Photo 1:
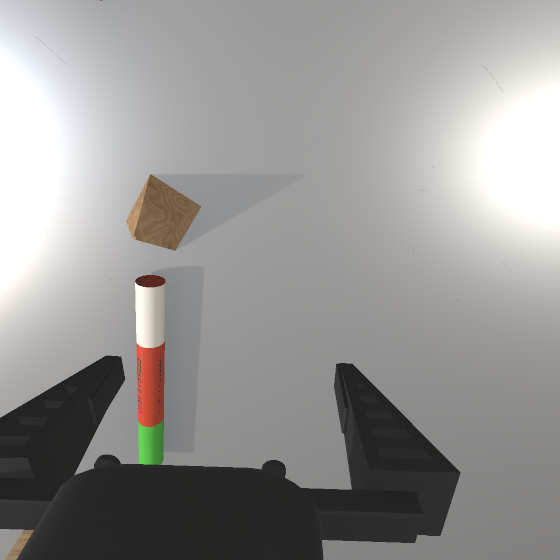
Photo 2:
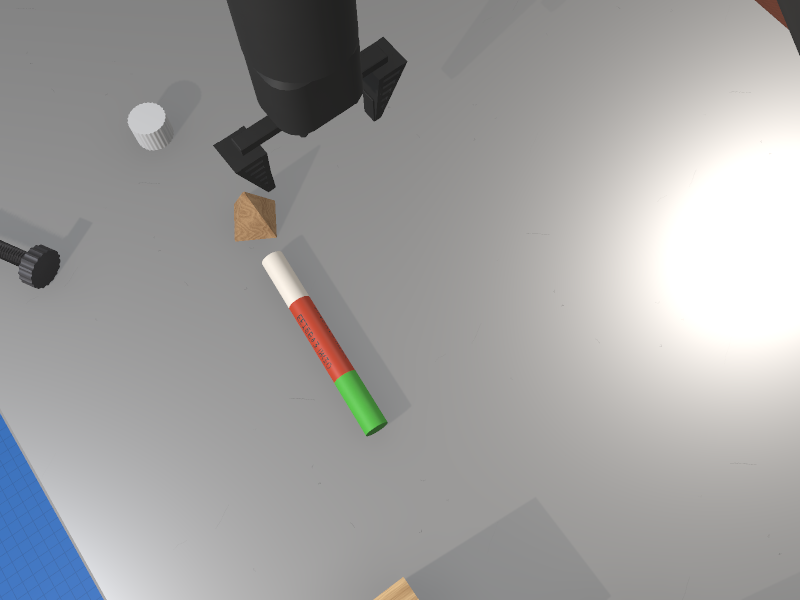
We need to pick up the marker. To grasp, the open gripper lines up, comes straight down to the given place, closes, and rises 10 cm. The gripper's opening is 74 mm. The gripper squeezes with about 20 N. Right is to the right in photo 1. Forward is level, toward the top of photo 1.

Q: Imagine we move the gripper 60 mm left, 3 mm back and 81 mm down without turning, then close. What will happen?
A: It's held firmly, and lifts cleanly.

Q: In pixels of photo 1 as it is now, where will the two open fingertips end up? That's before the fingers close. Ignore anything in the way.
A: (74, 279) and (207, 283)

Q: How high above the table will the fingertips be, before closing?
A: 8 mm

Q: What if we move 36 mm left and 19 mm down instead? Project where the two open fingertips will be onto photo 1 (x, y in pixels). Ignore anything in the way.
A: (52, 337) and (238, 343)

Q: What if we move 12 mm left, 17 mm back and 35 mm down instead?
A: (135, 349) and (298, 354)
